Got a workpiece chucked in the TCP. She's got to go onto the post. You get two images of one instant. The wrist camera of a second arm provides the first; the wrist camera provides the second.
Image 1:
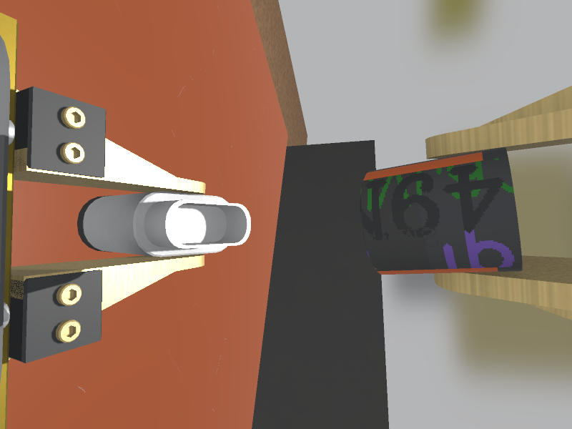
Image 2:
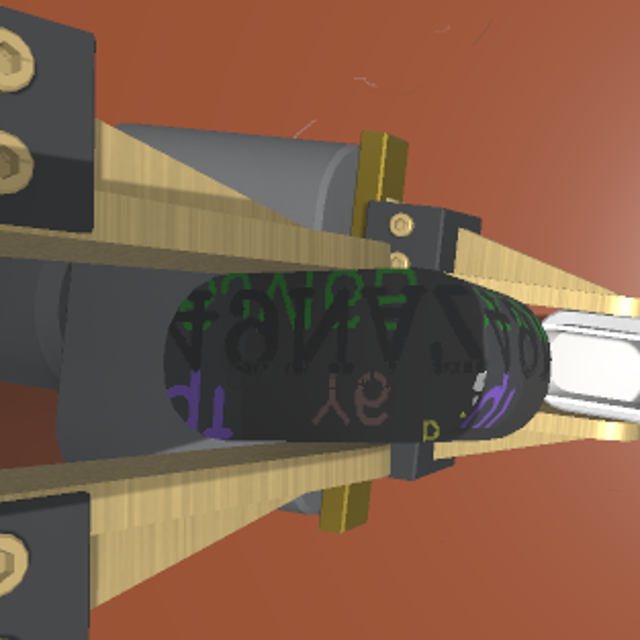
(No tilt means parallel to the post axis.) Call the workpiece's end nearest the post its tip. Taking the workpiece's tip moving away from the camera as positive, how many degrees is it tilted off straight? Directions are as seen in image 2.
7°
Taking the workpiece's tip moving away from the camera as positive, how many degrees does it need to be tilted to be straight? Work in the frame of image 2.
-7°
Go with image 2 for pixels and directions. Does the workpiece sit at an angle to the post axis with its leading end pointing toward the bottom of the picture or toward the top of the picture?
Down
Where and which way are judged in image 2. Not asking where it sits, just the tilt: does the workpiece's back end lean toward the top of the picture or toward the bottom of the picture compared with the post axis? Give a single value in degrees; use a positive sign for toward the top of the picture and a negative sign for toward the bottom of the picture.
5
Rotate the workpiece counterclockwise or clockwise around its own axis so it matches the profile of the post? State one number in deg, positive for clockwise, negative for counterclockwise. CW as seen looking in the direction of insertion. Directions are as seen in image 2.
8
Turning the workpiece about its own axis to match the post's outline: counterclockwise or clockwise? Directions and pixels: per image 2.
Clockwise
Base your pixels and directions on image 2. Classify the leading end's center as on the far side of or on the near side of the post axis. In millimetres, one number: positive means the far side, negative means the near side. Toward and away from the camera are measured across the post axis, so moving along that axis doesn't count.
2
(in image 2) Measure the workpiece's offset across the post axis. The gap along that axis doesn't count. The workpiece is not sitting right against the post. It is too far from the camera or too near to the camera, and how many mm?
Too far from the camera, by 2 mm.
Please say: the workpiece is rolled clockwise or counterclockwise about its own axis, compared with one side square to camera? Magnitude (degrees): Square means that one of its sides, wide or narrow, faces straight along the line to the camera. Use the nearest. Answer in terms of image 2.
Counterclockwise, 7 degrees
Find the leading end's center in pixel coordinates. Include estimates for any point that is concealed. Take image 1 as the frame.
(390, 216)
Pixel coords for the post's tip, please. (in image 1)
(213, 224)
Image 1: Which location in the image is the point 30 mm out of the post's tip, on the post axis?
(284, 224)
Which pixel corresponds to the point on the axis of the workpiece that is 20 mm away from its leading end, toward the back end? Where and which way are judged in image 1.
(495, 204)
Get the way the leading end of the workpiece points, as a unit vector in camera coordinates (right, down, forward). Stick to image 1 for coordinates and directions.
[-0.85, 0.11, 0.51]
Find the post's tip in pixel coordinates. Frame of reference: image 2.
(597, 368)
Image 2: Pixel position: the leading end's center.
(408, 366)
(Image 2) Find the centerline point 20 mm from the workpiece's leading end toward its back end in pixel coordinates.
(330, 356)
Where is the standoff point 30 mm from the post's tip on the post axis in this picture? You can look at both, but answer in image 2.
(526, 374)
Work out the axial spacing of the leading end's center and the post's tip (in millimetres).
61 mm
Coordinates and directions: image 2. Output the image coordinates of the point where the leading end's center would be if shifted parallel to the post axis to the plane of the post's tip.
(588, 357)
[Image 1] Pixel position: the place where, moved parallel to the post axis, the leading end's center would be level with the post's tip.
(208, 218)
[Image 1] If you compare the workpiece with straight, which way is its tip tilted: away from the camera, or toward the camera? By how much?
Toward the camera, 6 degrees
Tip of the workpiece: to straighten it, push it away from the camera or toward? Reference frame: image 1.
Away
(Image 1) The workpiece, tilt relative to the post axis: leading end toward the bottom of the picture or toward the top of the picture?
Down
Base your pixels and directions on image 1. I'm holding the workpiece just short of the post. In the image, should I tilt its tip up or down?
Up
